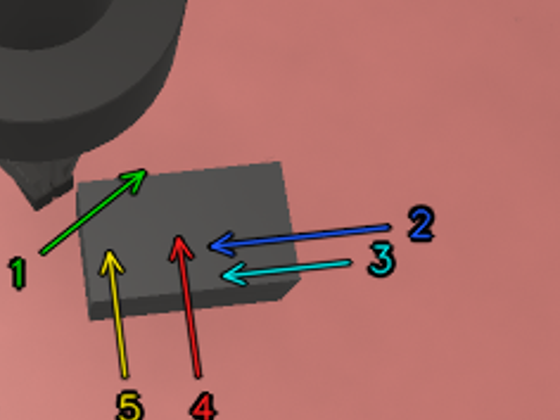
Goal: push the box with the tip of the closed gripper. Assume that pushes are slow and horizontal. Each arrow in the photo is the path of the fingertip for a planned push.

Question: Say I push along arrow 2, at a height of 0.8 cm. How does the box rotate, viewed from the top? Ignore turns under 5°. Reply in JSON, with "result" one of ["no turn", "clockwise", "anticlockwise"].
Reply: {"result": "no turn"}
